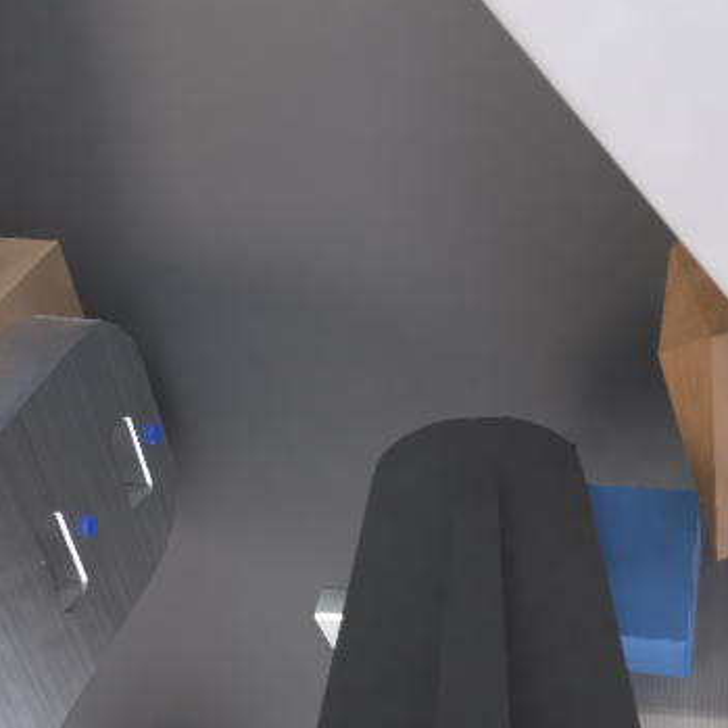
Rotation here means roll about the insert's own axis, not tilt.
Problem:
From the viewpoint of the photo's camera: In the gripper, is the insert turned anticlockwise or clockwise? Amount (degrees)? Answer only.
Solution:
anticlockwise, 23°
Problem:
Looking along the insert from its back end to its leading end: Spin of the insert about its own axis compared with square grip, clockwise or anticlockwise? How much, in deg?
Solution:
anticlockwise, 23°
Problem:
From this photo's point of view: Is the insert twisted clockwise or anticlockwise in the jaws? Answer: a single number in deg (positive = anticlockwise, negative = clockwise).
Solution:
23
